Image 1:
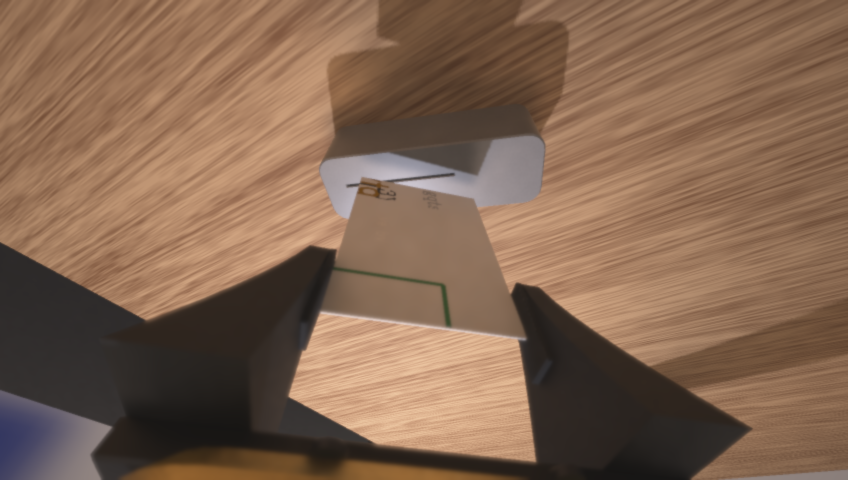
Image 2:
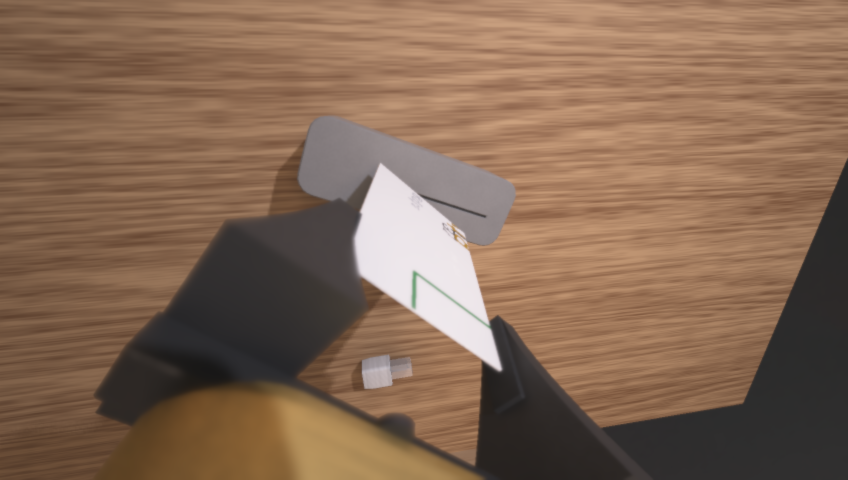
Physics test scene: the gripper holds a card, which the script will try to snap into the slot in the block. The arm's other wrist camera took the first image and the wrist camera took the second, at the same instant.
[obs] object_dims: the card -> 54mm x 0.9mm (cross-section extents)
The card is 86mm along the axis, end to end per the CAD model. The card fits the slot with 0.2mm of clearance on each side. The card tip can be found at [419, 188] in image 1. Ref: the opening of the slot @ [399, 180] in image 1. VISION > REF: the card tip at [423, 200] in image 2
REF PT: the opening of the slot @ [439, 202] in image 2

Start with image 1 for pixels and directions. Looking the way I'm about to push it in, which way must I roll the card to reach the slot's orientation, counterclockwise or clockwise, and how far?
Counterclockwise, 21°.

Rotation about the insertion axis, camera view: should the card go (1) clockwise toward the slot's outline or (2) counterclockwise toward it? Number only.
2

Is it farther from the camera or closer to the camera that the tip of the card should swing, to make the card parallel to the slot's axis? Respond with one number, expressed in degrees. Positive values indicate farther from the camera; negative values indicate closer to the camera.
-10

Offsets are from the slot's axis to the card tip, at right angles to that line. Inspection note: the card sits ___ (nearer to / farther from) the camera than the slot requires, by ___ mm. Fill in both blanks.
Nearer to, 2.7 mm

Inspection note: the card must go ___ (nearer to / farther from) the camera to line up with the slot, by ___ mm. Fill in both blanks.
Farther from, 2.7 mm

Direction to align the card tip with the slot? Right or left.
Left

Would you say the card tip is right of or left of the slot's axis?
Right
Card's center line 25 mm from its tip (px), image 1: [420, 213]
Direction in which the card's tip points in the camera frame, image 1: [-0.04, -0.54, 0.84]
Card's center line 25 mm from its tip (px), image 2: [424, 222]
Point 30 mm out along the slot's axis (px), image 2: [453, 219]
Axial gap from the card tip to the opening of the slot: 9.1 mm
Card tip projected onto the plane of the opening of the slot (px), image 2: [421, 196]
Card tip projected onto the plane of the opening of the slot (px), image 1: [419, 178]
